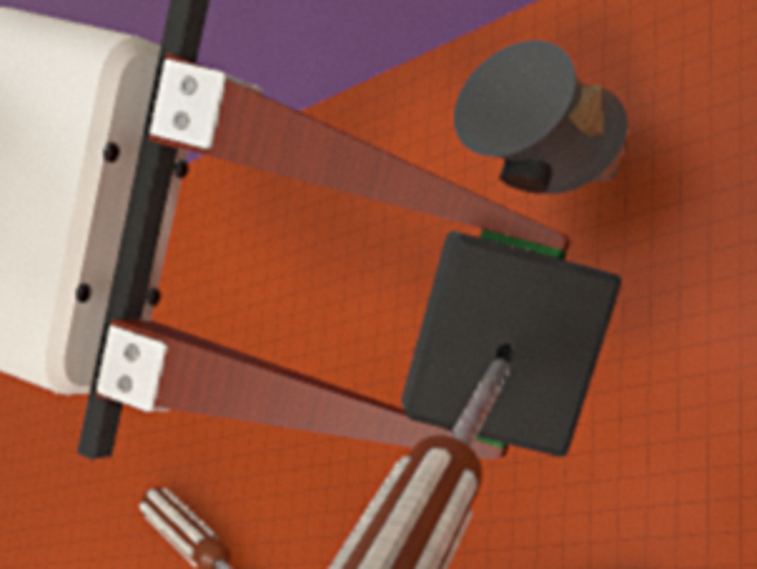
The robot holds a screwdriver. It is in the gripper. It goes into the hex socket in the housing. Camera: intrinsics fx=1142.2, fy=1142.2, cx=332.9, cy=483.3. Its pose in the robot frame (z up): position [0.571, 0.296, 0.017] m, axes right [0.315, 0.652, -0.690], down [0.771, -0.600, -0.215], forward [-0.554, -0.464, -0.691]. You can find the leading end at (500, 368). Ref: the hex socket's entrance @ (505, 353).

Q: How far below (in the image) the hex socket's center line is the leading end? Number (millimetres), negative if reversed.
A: 2
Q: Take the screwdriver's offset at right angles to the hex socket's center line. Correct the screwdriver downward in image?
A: No
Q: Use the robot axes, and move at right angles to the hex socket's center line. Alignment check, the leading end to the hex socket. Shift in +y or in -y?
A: +y
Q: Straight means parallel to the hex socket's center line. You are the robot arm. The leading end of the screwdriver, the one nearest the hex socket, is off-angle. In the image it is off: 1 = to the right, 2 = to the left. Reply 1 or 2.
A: 1
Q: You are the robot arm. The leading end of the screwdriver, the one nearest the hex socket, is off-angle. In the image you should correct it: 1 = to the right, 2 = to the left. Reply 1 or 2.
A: 2
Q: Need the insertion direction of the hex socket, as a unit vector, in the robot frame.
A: [-0.74, -0.31, -0.60]
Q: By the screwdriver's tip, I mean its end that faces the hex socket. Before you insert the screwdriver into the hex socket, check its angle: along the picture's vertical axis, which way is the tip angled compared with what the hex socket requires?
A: Up
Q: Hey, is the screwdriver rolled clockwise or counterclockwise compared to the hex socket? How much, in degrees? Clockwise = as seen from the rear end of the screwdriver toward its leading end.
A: Can't tell exactly from this view: somewhere between 10° clockwise and 21° counterclockwise. A closer look or another angle would help.
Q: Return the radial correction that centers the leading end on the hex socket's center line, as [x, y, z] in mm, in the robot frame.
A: [-0.1, 2.8, -1.3]
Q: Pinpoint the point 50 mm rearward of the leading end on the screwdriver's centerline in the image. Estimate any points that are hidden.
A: (445, 469)
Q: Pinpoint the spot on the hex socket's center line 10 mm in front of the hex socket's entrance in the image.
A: (514, 360)
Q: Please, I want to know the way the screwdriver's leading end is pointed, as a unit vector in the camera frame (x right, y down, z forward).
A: [0.31, -0.42, 0.86]
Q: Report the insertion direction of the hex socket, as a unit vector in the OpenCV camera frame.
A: [-0.02, -0.25, 0.97]
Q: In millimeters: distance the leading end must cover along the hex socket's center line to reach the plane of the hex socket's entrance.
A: Can't tell exactly from nearly end-on: about 1 to 26 mm. A side view would help.
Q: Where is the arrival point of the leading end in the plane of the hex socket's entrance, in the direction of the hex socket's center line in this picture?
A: (492, 360)
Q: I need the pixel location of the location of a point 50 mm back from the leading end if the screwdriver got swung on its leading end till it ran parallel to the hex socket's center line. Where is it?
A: (552, 417)
